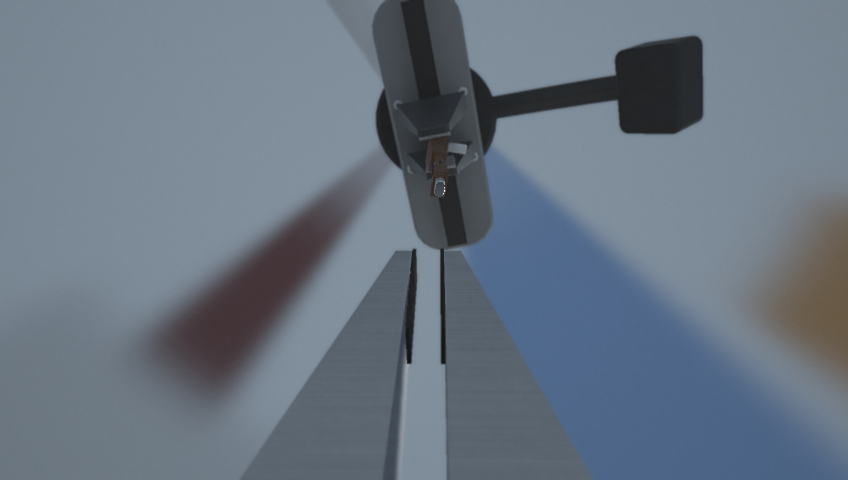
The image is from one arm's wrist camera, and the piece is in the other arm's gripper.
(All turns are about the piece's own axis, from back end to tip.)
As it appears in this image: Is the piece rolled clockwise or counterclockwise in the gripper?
clockwise
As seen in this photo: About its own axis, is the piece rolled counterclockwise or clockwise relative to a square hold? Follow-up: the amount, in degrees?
20° clockwise
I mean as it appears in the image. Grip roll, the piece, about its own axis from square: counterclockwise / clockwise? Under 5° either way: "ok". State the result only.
clockwise
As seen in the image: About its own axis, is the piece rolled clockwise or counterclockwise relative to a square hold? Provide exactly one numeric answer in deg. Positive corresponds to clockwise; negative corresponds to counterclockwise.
+20
